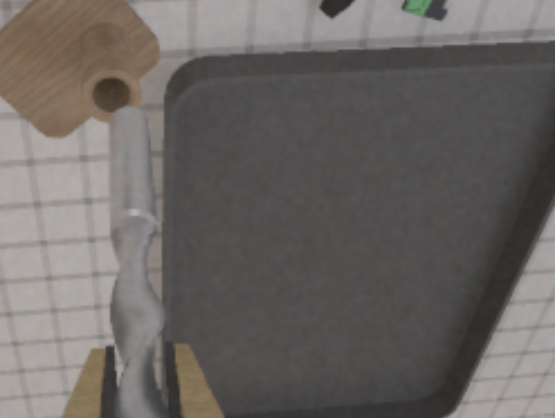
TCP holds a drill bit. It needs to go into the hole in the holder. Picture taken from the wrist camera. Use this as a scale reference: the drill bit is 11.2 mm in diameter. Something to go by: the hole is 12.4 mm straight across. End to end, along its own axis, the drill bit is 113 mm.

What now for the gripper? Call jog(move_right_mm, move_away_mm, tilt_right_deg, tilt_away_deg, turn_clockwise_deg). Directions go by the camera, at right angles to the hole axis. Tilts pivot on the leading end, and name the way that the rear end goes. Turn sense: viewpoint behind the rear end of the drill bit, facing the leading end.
jog(-4.2, 6.7, 2, 2, 0)
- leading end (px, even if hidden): (128,122)
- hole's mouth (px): (111,97)
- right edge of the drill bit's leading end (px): (144,120)
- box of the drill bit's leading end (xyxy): [113, 108, 144, 136]
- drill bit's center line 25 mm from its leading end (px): (131,170)
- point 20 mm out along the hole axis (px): (115,129)
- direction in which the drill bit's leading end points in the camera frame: [-0.05, -0.63, 0.78]
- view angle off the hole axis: 29°
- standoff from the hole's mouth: 2.79 cm
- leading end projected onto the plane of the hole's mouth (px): (122,76)
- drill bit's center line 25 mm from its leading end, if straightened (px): (135,172)
